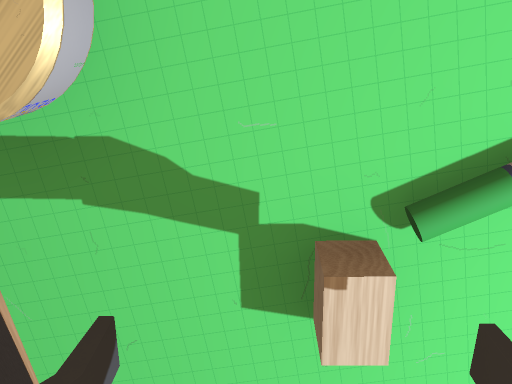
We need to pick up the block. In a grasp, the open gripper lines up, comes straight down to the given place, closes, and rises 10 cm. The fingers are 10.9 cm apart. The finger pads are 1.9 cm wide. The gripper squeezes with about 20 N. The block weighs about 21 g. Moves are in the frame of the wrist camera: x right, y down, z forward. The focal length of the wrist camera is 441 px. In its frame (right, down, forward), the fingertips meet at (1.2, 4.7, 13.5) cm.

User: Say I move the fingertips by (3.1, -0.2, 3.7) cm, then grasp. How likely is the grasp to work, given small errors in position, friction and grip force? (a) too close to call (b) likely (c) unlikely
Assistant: a

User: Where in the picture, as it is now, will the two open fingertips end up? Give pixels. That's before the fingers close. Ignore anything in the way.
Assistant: (226, 304) and (506, 309)
